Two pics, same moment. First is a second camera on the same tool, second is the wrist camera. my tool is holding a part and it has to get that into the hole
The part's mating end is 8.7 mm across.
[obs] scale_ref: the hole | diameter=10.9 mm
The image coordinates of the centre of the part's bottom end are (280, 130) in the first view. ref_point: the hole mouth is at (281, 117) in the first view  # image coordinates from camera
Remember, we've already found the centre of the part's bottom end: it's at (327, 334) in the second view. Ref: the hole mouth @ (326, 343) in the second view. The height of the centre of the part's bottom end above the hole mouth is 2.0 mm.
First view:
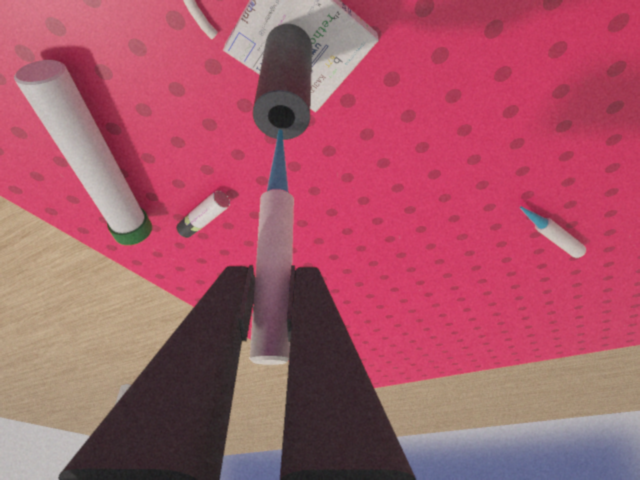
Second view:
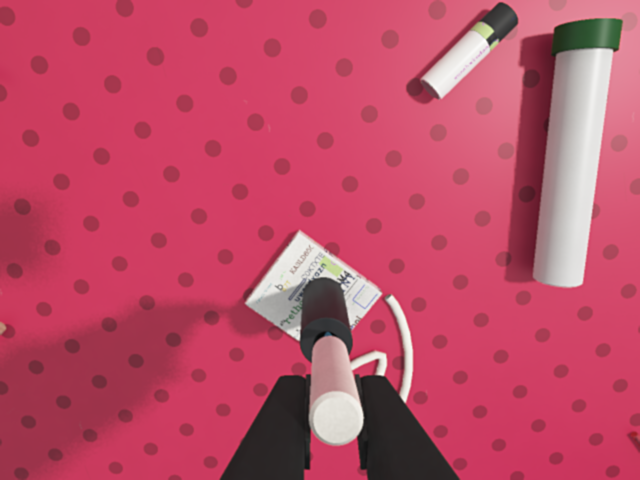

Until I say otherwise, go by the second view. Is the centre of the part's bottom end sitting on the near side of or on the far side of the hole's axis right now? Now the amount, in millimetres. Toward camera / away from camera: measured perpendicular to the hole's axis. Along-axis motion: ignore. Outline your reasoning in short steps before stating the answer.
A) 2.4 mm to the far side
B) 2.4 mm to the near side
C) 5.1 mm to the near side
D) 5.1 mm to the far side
The second view: tip at (327, 334), hole at (326, 343)
The first view: tip at (280, 130), hole at (281, 117)
Let g be the gap along the axis, d the offset away from the second view's camera, and s the offset to the right in the second view
s ≈ 0.9 mm
In the second view it looks -3.7 mm out along the axis: 0.44 g + 0.9 d = -3.7
In the first view it looks 5.3 mm out along the axis: 0.57 g - 0.8 d + 0.18 s = 5.3
Solving: g = 1.9 mm, d = -5.1 mm
Answer: C
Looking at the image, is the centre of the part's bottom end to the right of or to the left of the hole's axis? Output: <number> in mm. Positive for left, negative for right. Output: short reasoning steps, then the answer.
Tip at (327, 334), hole at (326, 343)
Gap along the axis ≈ 2.0 mm
Pushed straight in, it lands at (327, 332)
Its miss has a component of 2.2 px right
Scale that way ≈ 2.36 px/mm
Offset = 2.2 / 2.36 = 0.9 mm
Answer: -0.9
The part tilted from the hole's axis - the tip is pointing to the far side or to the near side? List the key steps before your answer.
If it were straight, the part would be seen about 25° from end-on
It's seen about 12° from end-on
Its rear end leans 25 - 12 = 13° to the near side, so its tip points to the far side
Answer: Far side
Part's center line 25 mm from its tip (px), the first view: (278, 183)
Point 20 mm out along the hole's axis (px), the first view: (277, 149)
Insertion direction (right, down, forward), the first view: [0.00, -0.79, 0.62]
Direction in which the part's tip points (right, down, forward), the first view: [-0.01, -0.90, 0.43]
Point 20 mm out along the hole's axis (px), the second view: (327, 366)
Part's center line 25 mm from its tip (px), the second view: (329, 348)
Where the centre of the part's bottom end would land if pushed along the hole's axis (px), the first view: (280, 128)
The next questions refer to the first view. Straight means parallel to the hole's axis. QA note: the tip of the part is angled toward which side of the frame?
Left
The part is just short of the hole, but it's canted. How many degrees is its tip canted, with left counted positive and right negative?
+3°
